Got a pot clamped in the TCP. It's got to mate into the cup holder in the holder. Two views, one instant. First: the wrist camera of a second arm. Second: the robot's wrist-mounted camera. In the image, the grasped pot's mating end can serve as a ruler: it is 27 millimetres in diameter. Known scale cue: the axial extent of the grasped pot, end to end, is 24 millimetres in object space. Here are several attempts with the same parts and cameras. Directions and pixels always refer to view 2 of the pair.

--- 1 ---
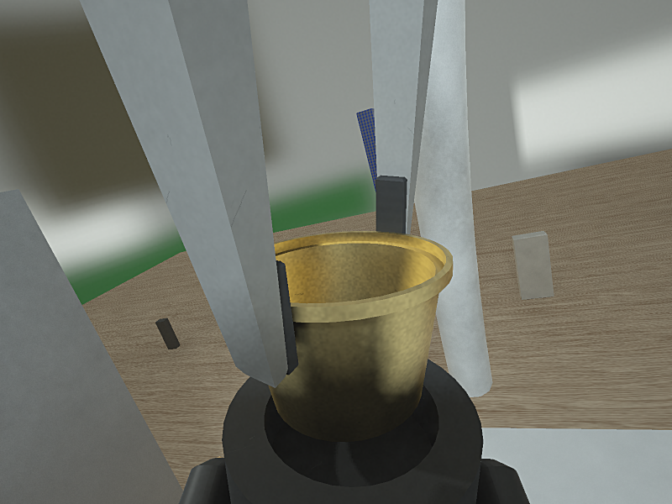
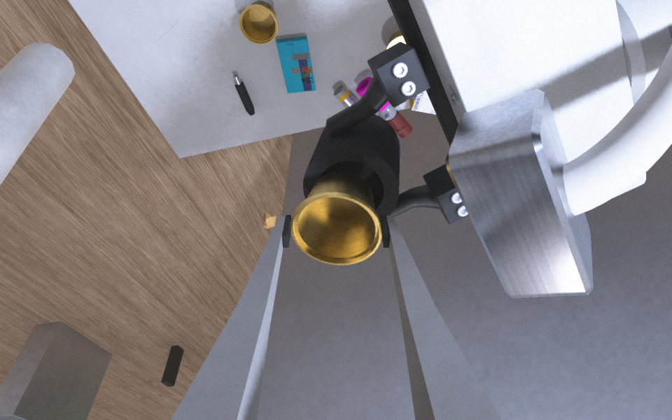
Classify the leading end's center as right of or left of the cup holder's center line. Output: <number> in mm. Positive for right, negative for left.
-3
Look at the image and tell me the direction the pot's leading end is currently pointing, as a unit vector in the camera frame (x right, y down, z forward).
[0.12, -0.61, 0.78]
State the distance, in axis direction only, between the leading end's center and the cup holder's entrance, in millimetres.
2 mm

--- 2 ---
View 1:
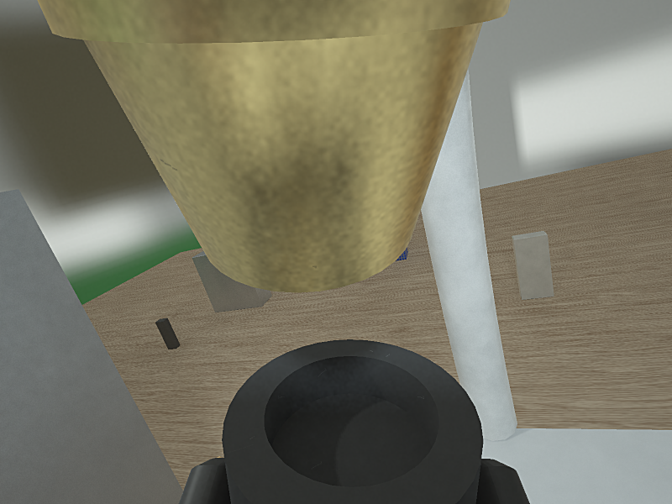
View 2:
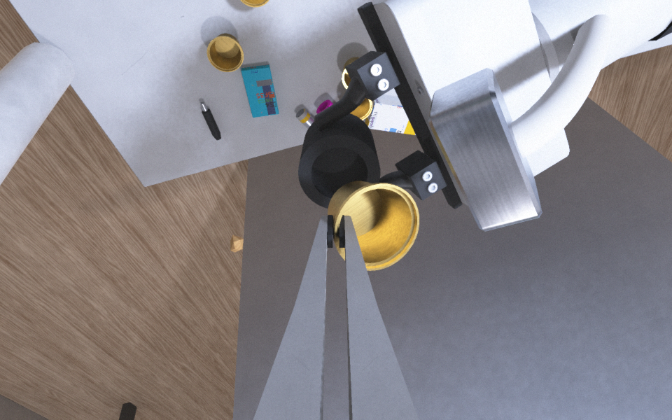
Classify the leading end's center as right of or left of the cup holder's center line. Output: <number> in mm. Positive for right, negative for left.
7
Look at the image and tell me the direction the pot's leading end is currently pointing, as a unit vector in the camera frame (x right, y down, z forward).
[-0.32, -0.30, 0.90]
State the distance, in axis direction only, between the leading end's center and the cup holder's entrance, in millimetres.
35 mm

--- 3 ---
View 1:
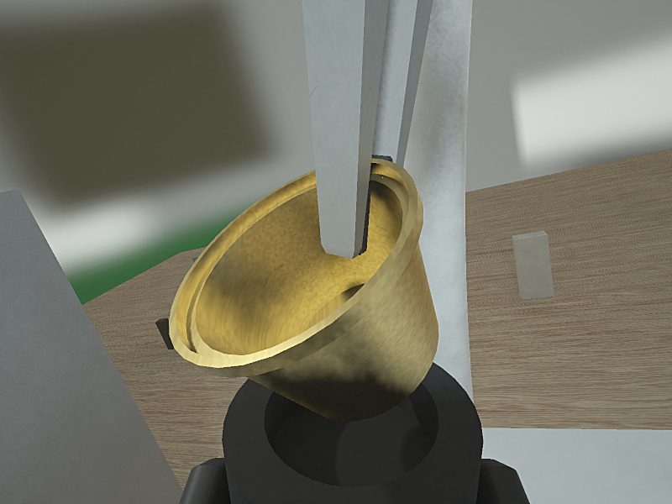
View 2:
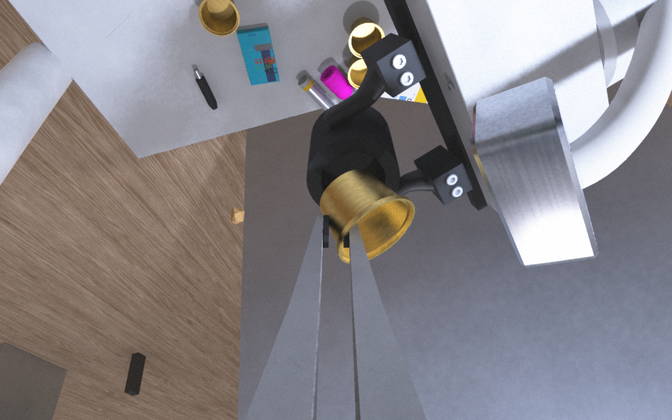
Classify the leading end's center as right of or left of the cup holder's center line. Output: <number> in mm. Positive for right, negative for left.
-3
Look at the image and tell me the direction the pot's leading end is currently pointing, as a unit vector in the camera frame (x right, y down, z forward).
[-0.50, -0.67, 0.55]
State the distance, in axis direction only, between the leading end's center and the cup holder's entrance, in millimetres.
11 mm

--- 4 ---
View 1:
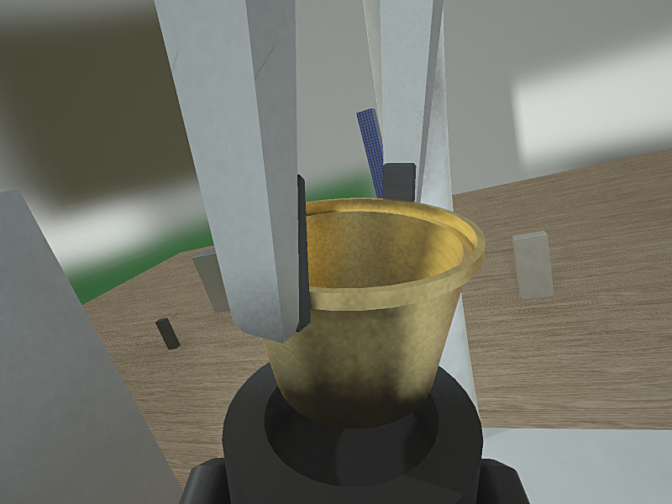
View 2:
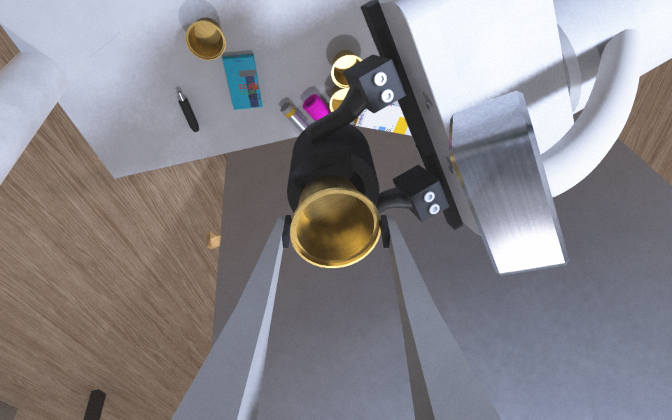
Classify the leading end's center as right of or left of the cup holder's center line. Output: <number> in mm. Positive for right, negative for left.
-2
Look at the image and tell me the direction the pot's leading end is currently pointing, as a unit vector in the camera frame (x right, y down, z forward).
[-0.13, -0.49, 0.86]
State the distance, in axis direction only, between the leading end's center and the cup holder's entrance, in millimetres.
8 mm
